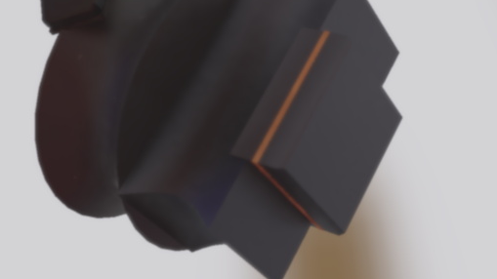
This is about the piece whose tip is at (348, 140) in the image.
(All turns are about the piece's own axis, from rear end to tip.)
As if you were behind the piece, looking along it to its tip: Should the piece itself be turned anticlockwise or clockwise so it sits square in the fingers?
anticlockwise
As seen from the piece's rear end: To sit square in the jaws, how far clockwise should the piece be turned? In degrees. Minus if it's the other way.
-4
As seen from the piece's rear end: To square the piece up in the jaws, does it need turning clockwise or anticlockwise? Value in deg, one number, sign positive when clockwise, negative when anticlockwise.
-4
